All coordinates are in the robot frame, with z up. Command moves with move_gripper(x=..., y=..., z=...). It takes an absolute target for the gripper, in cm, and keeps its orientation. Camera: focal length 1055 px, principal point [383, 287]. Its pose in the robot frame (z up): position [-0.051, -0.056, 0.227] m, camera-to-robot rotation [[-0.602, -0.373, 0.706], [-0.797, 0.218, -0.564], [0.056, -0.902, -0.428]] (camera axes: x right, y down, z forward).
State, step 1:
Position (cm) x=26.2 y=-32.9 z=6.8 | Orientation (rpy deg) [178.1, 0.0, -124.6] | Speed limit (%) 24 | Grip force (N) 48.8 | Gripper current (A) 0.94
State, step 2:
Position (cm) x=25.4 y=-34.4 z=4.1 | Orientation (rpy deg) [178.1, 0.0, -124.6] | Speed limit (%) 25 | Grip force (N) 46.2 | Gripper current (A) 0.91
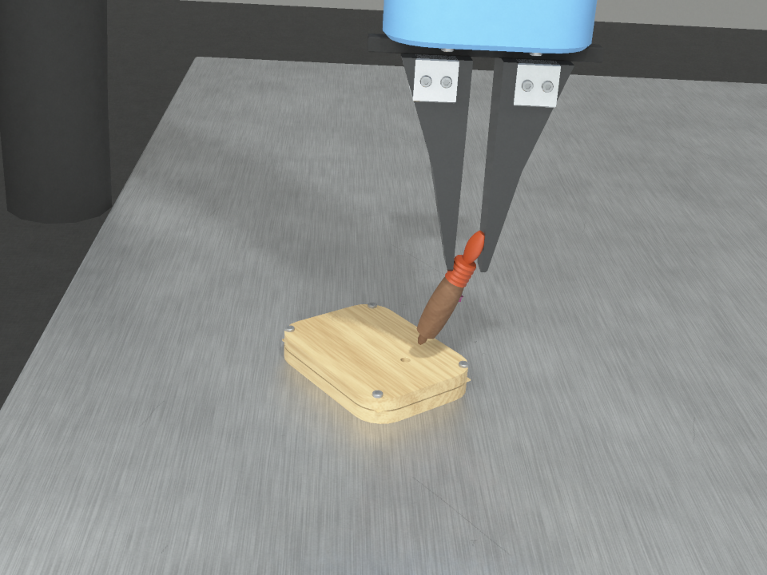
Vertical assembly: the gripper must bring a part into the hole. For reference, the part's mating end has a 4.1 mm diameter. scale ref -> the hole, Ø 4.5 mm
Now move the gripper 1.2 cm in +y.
move_gripper(x=25.4, y=-33.2, z=4.1)
